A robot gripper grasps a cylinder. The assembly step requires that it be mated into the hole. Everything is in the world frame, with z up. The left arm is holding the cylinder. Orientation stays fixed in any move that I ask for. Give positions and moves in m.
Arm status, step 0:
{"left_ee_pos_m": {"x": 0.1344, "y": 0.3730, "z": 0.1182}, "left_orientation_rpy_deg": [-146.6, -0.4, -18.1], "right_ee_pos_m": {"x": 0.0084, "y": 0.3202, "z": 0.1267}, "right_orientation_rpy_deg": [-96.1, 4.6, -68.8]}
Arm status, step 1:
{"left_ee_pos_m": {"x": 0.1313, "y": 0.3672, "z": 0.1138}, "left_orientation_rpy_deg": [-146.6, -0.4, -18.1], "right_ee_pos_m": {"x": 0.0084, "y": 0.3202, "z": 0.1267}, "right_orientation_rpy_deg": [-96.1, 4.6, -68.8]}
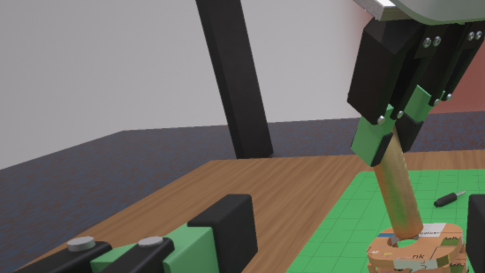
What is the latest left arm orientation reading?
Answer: [-146.6, -0.4, -18.1]
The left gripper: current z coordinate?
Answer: 0.1138 m
